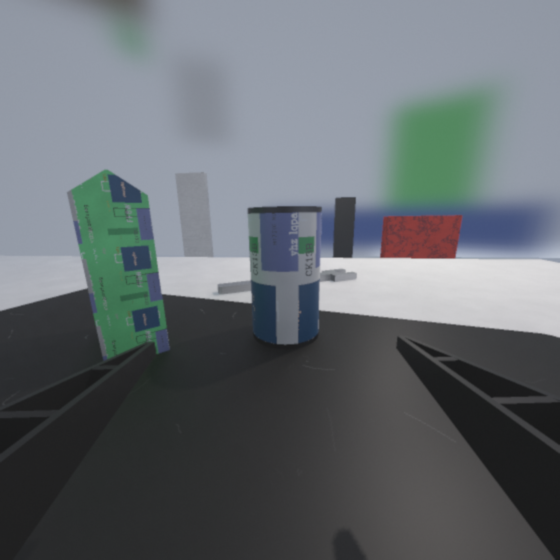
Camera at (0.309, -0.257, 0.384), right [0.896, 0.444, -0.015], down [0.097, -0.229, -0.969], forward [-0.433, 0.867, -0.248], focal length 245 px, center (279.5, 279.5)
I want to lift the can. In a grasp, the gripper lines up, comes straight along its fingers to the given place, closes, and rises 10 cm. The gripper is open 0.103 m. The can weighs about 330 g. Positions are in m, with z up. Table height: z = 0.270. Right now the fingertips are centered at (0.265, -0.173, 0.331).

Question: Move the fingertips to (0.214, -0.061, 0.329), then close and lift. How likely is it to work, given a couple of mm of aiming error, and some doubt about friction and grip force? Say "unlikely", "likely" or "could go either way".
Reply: could go either way
